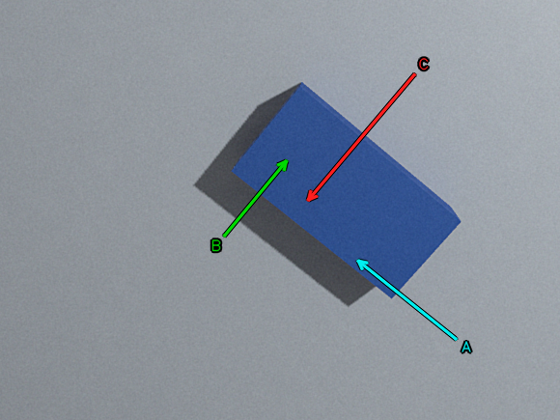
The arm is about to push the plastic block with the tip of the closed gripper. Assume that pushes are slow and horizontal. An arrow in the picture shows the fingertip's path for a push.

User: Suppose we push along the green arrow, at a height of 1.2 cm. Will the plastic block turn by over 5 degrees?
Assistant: Yes.
